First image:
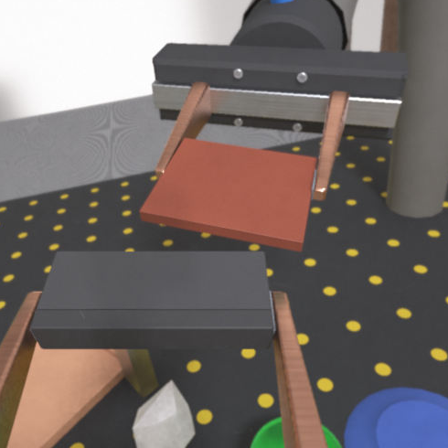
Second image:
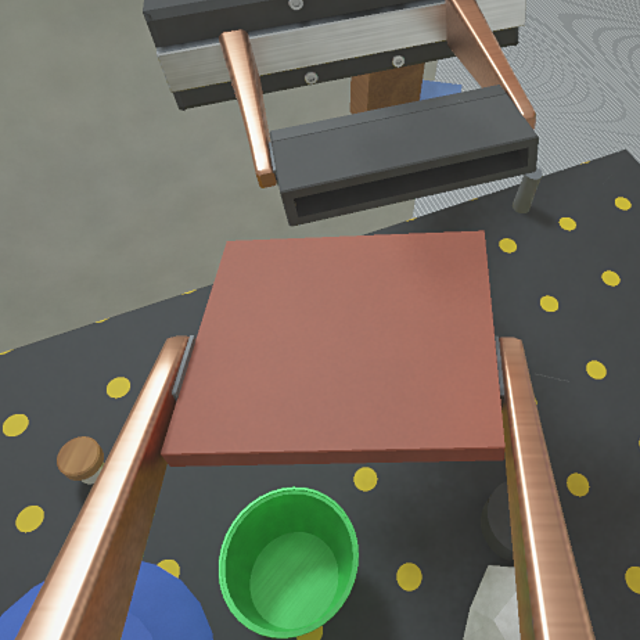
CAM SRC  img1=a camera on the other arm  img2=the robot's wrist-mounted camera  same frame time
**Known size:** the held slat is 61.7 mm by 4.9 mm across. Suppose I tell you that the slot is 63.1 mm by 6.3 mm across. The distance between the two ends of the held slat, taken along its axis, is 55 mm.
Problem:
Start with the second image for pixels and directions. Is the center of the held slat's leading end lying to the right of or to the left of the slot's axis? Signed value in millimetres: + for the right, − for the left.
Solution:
-19
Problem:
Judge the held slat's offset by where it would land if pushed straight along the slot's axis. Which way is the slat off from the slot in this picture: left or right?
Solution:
left
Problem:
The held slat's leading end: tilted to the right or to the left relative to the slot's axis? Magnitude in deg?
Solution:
right, 16°
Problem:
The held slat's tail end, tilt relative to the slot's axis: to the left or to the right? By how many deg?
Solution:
left, 16°
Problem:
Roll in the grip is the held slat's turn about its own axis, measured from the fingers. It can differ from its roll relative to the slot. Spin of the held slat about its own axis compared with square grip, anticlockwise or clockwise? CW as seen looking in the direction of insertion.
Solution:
anticlockwise
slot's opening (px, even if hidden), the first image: (161, 262)
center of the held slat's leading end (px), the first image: (218, 231)
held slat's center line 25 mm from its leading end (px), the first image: (233, 190)
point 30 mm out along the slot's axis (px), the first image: (168, 204)
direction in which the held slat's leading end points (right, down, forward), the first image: [-0.27, 0.66, -0.70]
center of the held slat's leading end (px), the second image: (355, 242)
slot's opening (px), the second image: (415, 181)
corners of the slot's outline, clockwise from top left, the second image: (293, 198), (528, 147), (527, 166), (298, 217)
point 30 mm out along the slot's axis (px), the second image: (448, 258)
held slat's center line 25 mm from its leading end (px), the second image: (346, 325)
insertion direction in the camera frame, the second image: [-0.25, -0.66, 0.71]
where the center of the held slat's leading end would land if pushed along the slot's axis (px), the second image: (343, 201)
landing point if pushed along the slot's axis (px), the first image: (218, 264)
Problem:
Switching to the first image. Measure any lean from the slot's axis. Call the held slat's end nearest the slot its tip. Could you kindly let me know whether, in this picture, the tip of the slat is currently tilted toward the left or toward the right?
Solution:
The tip is tilted toward the left.
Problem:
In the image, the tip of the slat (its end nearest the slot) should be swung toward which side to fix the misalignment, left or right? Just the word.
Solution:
right
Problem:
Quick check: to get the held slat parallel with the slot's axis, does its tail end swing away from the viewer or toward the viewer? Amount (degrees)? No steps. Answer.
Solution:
0°
